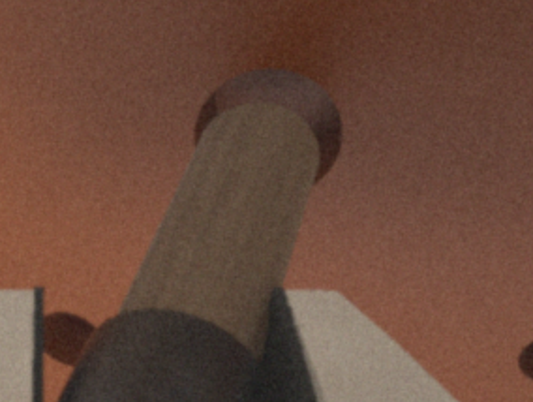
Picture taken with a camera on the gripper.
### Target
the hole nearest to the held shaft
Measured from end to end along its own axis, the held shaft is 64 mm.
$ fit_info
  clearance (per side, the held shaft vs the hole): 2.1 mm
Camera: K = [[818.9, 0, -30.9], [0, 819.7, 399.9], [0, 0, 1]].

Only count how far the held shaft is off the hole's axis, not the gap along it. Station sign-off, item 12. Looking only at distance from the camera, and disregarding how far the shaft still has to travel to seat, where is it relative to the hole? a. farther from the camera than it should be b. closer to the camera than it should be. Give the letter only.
b

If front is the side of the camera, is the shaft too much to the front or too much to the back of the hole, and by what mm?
Too much to the front, 2 mm.

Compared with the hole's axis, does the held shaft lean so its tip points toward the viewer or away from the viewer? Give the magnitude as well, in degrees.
1° toward
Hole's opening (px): [265, 138]
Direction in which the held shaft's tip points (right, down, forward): [0.41, -0.70, 0.59]
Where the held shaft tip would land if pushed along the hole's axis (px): [268, 126]
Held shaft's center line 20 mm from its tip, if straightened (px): [224, 242]
